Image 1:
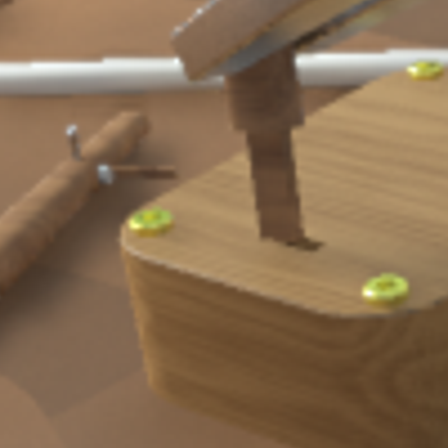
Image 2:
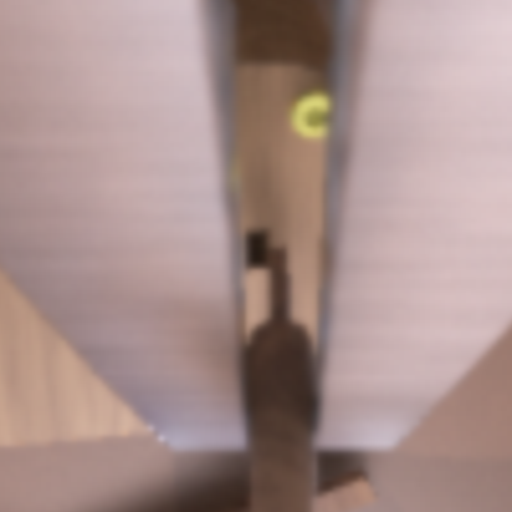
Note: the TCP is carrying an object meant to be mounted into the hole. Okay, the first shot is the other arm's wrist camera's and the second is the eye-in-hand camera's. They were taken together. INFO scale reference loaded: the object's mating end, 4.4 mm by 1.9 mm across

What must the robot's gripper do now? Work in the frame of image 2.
Tilt the object's rear end 11 degrees right and 5 degrees towards the camera, pivoting on its tip. Roll it 7 degrees clockwise, as seen from its rear end. Shift the object 1.7 mm left and 1.4 mm towards the camera. Then slide it straight in.
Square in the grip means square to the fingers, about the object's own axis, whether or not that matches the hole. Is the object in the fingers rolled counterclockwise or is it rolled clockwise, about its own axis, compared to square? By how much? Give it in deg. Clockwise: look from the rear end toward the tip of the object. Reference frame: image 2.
Can't tell exactly from this view: probably between 2 degrees counterclockwise and 30 degrees counterclockwise. I'd look again from closer, or from another side.
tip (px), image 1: (282, 238)
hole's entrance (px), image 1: (302, 243)
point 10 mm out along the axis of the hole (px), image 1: (290, 159)
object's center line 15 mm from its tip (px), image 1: (264, 100)
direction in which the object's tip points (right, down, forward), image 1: [0.07, 0.94, 0.34]
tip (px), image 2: (279, 262)
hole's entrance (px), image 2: (257, 249)
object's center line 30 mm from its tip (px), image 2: (282, 489)
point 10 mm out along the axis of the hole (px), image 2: (274, 307)
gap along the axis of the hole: 1.3 mm
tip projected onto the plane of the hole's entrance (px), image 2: (277, 255)
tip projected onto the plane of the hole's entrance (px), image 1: (284, 249)
